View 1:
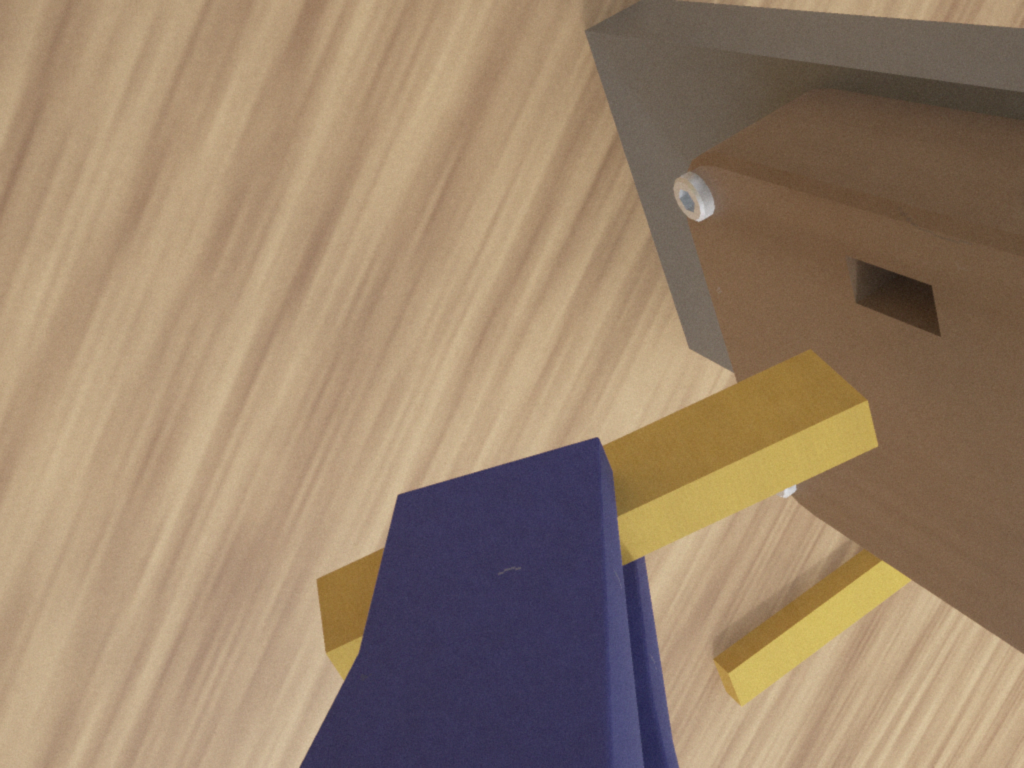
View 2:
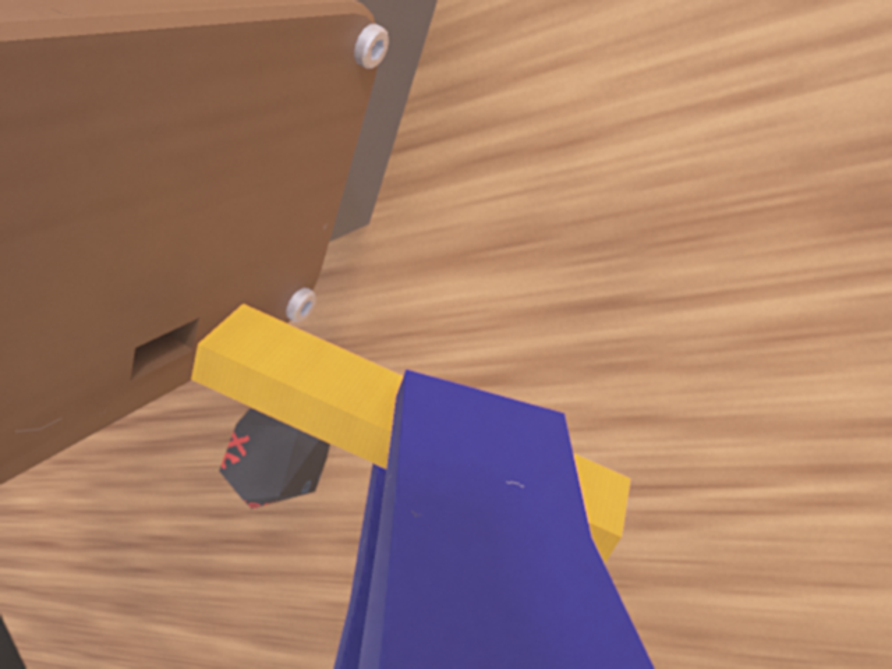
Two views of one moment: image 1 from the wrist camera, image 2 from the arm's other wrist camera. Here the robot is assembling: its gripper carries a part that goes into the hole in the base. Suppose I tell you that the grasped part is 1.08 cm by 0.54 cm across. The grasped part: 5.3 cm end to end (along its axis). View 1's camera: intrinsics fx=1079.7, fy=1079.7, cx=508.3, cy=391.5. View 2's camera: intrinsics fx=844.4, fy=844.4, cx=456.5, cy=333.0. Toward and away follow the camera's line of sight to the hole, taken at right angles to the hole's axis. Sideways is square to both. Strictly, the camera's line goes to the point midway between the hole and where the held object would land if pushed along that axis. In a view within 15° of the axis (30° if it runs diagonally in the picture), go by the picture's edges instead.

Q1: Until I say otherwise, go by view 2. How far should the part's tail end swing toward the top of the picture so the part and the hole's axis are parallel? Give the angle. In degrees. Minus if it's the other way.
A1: -9
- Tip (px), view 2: (218, 340)
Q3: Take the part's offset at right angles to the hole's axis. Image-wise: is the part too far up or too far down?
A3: Too far up
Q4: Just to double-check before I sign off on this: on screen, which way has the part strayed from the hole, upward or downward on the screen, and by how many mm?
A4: Upward, 4.5 mm
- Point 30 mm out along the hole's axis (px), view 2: (349, 475)
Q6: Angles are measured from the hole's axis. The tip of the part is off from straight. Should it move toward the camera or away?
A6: away
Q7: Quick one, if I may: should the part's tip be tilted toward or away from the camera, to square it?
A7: Away
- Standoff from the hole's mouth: 7.9 mm
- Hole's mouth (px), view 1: (891, 294)
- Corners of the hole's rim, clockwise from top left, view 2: (134, 347), (199, 317), (192, 350), (129, 382)
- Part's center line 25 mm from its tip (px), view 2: (403, 424)
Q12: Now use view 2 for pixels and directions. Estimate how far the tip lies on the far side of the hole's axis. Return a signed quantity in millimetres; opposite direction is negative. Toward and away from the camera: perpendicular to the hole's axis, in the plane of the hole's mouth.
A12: -4.9
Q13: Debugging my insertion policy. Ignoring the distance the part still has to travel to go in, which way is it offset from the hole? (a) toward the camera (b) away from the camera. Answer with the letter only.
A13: a
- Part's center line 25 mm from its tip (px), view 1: (603, 507)
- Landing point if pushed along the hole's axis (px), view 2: (170, 308)
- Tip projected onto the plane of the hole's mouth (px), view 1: (906, 353)
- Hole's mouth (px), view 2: (165, 349)
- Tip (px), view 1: (843, 395)
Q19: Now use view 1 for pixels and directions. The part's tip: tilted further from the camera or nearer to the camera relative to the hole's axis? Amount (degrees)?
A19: 10° nearer
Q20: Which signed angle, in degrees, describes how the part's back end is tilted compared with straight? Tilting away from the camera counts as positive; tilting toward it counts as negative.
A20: +10°
